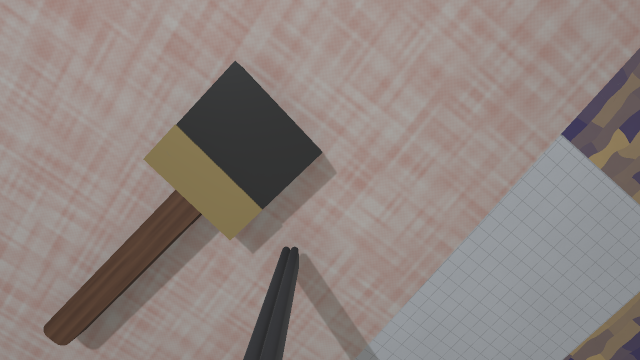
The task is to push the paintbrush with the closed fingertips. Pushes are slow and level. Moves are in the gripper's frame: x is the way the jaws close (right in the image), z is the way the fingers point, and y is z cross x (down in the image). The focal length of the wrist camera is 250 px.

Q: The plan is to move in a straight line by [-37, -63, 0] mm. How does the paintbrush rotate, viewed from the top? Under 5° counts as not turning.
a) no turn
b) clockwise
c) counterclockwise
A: c

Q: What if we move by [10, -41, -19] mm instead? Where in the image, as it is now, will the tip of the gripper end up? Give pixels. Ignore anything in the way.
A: [303, 200]

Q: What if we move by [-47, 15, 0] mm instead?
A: [214, 279]
